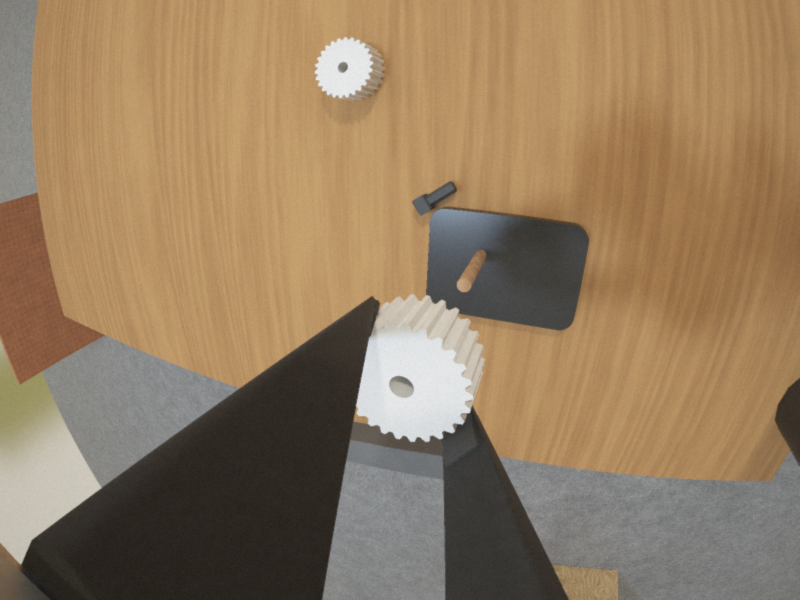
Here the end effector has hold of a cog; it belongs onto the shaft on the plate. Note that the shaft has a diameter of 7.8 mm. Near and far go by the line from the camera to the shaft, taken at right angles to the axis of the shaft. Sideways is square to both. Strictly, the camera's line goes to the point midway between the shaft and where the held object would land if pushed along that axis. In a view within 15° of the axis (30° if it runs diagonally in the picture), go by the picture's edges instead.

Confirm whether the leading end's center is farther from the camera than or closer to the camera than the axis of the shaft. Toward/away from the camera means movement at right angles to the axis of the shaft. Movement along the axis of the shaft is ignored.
closer
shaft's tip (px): (463, 285)
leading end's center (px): (422, 353)
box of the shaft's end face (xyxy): [456, 278, 471, 292]
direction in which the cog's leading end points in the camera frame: [0.34, -0.36, 0.87]
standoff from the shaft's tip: 0.0777 m
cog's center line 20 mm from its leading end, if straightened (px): (403, 383)
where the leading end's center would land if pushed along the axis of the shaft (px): (464, 283)
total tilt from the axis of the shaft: 0 deg
